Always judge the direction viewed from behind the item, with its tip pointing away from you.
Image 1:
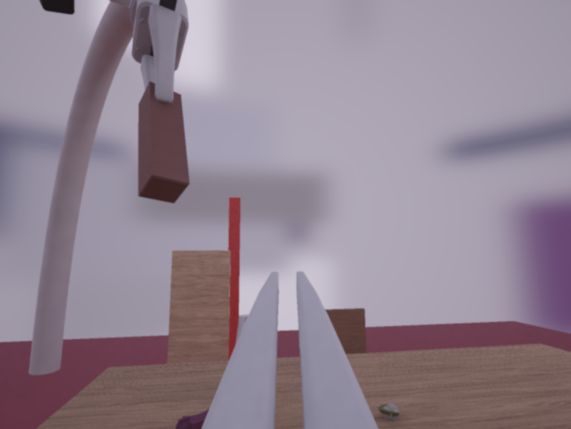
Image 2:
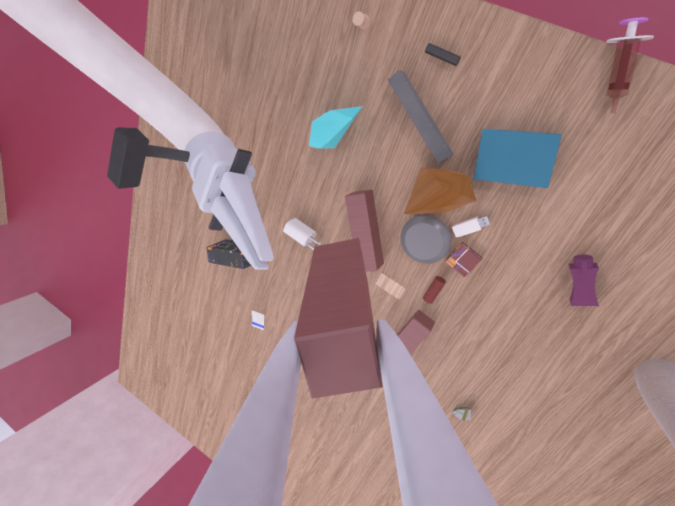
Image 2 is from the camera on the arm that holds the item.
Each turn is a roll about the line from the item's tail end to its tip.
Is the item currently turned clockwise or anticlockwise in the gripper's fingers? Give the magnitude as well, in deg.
Anticlockwise, 11.2 deg
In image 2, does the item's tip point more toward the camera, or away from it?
Away
